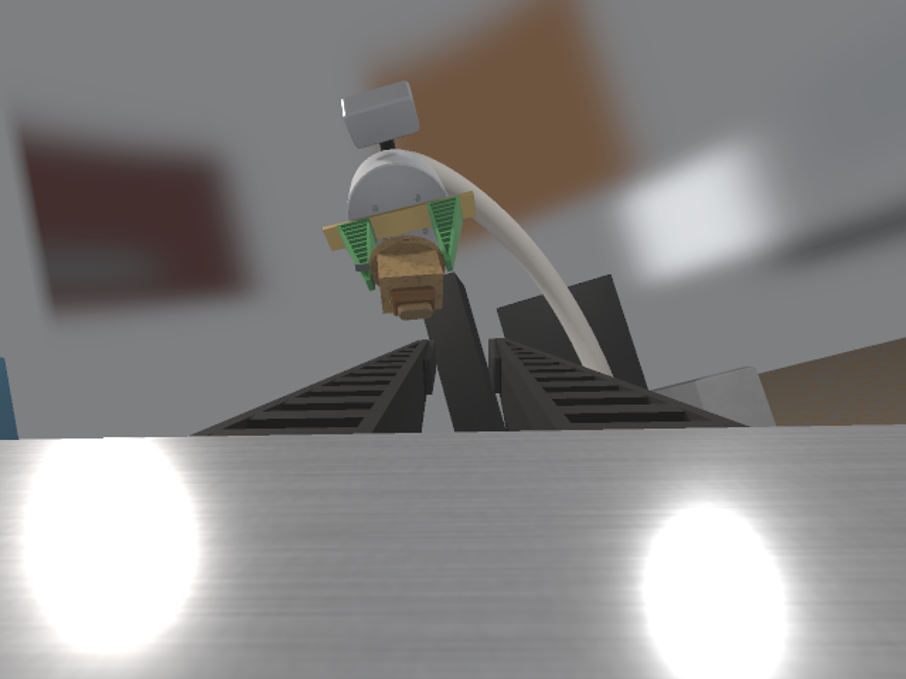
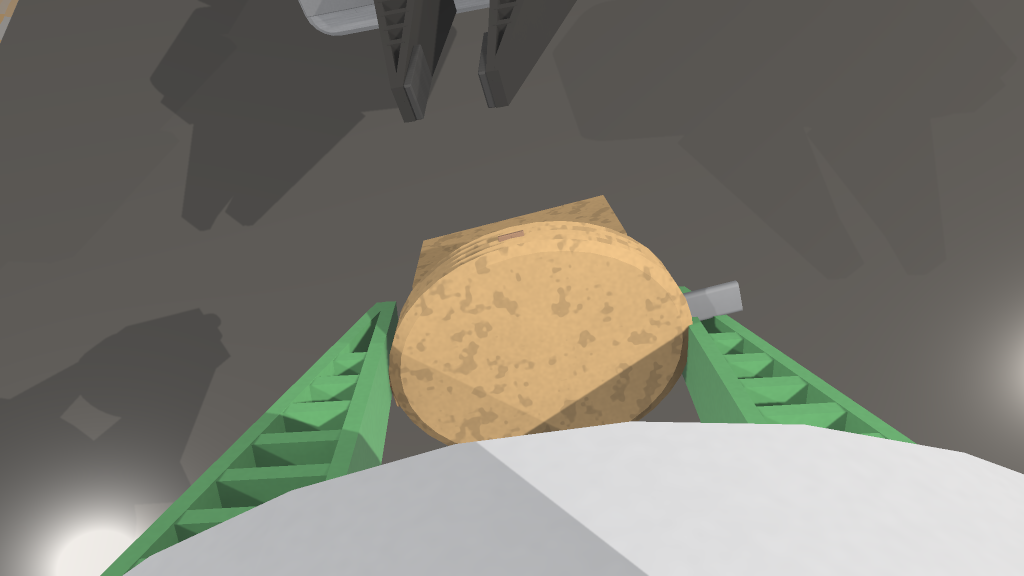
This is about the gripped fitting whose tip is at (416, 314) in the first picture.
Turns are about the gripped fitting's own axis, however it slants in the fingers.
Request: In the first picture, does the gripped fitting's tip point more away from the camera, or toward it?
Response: toward

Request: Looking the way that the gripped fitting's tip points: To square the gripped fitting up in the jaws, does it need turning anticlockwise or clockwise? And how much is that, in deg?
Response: clockwise, 12 degrees
